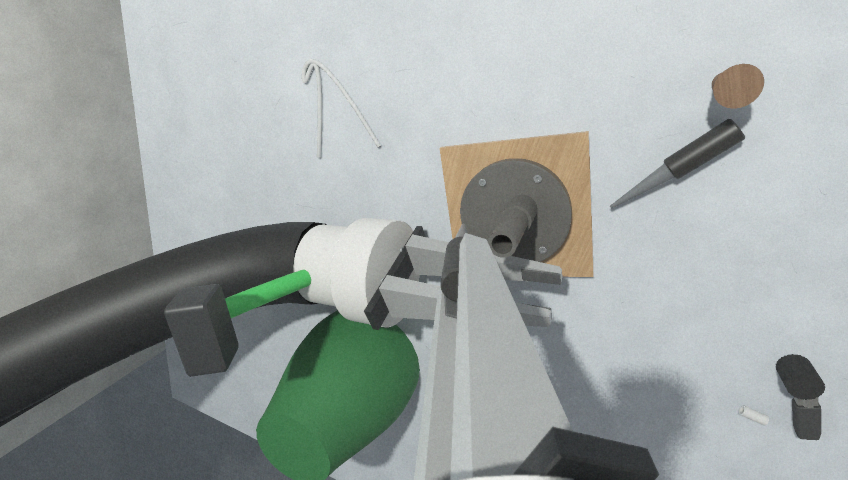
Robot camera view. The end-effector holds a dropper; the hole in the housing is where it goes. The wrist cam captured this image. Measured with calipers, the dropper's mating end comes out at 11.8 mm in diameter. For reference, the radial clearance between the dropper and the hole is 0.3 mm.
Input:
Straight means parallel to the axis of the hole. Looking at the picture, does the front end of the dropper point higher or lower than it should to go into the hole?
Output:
lower
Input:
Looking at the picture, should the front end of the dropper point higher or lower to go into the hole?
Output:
higher
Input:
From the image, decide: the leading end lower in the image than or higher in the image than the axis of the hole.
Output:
higher
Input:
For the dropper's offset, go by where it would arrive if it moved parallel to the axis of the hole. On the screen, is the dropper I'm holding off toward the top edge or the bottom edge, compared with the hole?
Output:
top
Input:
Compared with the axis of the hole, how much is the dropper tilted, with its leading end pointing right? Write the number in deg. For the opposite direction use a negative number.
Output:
-15.3
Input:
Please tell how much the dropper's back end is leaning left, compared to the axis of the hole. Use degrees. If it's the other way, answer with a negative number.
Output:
-15.3
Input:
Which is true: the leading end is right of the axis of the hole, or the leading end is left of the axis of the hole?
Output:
left
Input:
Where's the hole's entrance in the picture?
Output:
[501, 244]
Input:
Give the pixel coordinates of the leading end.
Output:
[463, 225]
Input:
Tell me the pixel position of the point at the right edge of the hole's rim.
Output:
[512, 245]
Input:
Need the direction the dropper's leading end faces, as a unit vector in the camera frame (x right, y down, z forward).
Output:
[0.11, -0.33, 0.94]
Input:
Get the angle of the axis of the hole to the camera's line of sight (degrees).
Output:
25.0°
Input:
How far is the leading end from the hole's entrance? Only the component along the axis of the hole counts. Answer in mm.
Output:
2.1 mm
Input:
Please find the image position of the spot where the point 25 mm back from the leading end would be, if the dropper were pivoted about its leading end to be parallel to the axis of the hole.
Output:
[450, 240]
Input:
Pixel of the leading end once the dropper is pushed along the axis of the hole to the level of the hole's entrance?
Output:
[464, 224]
